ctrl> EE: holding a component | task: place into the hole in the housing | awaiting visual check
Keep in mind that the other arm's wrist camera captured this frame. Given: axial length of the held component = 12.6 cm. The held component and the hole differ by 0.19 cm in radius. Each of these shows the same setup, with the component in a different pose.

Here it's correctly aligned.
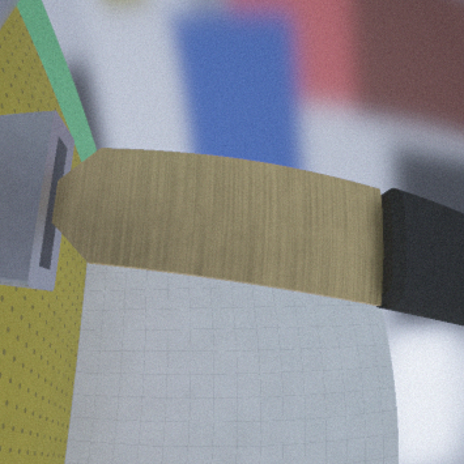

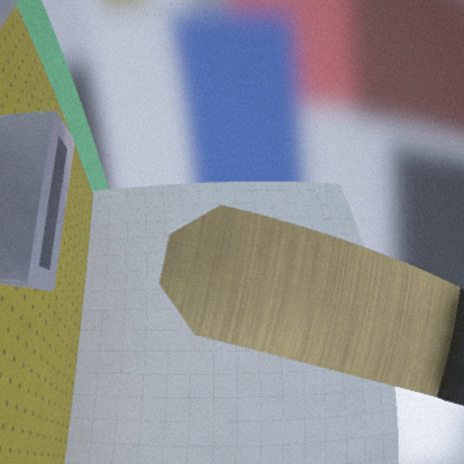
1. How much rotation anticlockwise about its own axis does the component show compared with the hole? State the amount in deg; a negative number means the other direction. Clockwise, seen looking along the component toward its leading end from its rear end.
3.6

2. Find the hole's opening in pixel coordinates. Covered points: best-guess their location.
(54, 201)

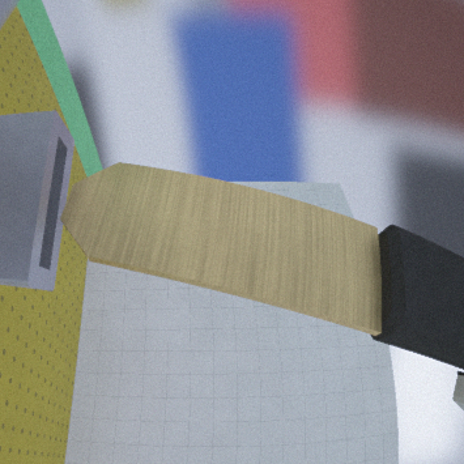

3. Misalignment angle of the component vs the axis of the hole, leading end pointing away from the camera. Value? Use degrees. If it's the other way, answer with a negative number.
2.2

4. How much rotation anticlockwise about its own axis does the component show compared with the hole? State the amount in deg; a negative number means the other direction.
-17.6

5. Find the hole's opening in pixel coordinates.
(54, 201)

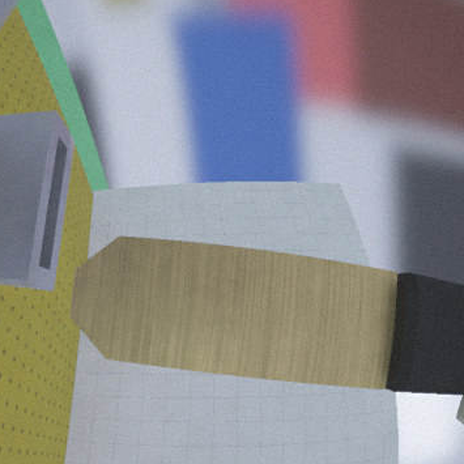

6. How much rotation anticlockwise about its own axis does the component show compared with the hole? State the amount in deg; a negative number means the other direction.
0.5

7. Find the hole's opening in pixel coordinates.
(54, 201)
